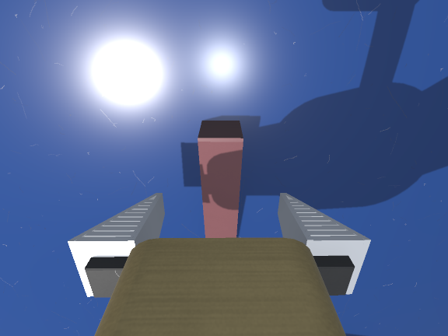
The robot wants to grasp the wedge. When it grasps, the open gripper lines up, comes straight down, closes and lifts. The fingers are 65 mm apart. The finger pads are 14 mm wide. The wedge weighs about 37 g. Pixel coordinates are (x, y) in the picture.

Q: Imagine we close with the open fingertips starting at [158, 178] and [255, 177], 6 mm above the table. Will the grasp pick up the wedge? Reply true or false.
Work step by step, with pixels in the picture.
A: Way in: clear.
The fingers overlap it by 16 mm from their tips.
Width at the pads: 23 mm
Once gripped, the pads press on it head-on.
Weight: about 37 g
Center of mass: [220, 181], 0 mm horizontally from the middle of where it's gripped
The pads can hold that.
Answer: true
